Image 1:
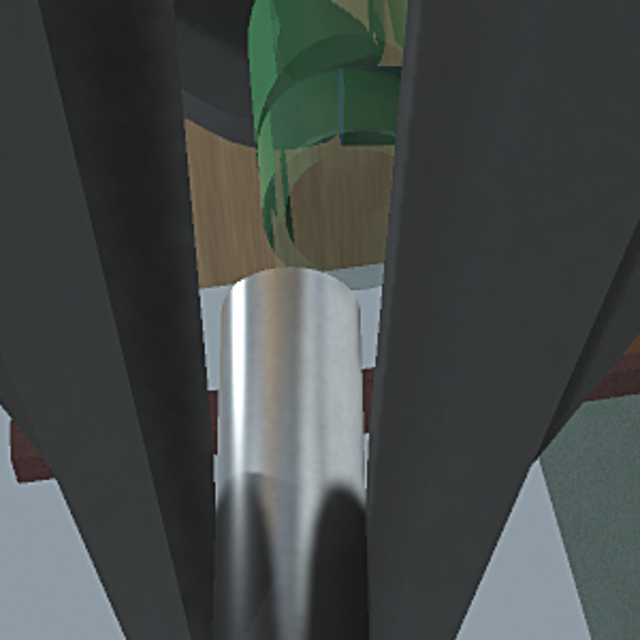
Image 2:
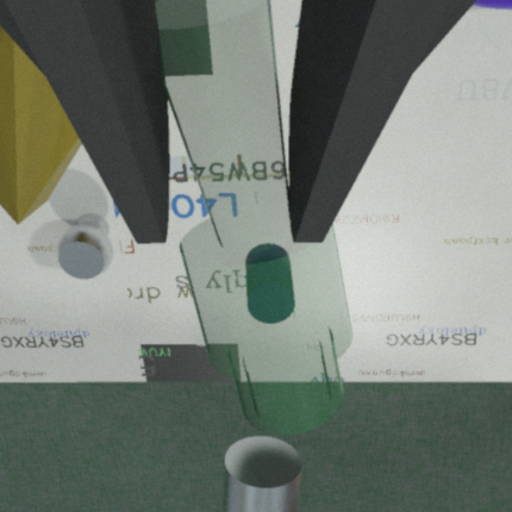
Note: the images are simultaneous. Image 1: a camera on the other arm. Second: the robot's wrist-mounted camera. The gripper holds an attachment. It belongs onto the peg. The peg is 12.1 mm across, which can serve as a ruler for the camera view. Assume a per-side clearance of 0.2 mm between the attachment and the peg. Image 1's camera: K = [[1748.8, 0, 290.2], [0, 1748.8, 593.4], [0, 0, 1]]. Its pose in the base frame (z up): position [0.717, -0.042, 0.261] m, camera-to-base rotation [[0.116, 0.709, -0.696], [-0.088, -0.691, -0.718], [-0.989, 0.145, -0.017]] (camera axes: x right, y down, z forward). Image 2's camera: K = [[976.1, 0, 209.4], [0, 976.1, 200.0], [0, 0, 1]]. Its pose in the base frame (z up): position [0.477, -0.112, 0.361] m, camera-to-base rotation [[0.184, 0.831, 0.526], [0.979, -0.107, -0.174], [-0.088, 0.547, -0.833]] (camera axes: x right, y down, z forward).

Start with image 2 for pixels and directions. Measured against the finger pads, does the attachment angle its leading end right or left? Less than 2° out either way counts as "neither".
right
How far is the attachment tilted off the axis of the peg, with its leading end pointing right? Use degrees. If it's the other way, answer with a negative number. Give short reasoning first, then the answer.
Leading end at (292, 399)
50 mm back along its center line: (229, 117)
If it were straight, that would be at (318, 103)
The difference has a component of 86.5 px left
At about 7.36 px/mm, that's 86.5 / 7.36 = 11.8 mm
Its rear end leans asin(11.8 / 50) = 14° that way, so its leading end points right
Answer: 14
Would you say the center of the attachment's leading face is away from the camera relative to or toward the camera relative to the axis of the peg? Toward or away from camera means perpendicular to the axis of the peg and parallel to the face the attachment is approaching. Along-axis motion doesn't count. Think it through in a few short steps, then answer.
Image 2: leading end at (292, 399), peg at (263, 461)
Image 1: leading end at (356, 213), peg at (290, 315)
Let g be the gap along the axis, d the offset away from image 2's camera, and s the offset to the right in image 2
s ≈ 3.8 mm
In image 2 it looks 9.9 mm out along the axis: 0.76 g + 0.65 d - 0.01 s = 9.9
In image 1 it looks 5.7 mm across the axis (right is positive): 1.0 d - 0.09 s = 5.7
Solving: g = 7.9 mm, d = 6.0 mm
Answer: away
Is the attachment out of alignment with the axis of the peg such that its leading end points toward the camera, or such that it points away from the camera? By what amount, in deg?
away, 4°
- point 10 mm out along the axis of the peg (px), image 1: (290, 230)
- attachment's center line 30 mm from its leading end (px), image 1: (332, 51)
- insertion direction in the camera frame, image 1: [0.00, 0.85, -0.53]
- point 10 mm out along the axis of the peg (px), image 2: (267, 410)
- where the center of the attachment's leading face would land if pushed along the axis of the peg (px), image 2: (289, 438)
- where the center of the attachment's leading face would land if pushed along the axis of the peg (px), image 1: (358, 280)
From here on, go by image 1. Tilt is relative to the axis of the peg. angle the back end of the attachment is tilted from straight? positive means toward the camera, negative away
-14°
